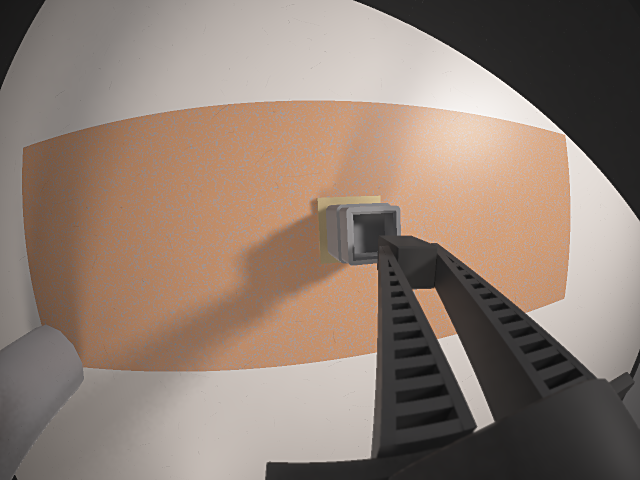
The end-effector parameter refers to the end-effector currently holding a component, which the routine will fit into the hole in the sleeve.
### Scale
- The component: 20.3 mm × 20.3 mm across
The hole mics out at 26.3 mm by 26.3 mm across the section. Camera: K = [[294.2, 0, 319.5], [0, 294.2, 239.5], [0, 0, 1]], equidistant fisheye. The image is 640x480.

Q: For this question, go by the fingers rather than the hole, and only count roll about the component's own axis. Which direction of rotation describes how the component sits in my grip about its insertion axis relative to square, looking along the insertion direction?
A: Clockwise
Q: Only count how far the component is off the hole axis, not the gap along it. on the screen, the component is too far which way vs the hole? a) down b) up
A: a
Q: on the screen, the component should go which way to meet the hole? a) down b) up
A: b
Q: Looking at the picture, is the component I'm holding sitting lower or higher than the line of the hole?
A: lower
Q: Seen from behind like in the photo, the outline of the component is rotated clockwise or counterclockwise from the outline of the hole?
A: clockwise
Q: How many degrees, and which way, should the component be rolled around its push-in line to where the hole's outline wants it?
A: 3° counterclockwise.
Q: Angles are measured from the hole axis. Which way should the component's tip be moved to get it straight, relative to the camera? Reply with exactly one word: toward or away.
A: toward
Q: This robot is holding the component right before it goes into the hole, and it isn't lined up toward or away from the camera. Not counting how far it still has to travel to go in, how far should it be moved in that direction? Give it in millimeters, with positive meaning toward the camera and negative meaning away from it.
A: +11.2 mm
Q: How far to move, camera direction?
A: 11.2 mm toward the camera.
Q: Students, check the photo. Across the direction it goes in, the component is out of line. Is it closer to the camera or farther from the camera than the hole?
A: Farther
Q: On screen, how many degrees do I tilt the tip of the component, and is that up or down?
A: 4°, down
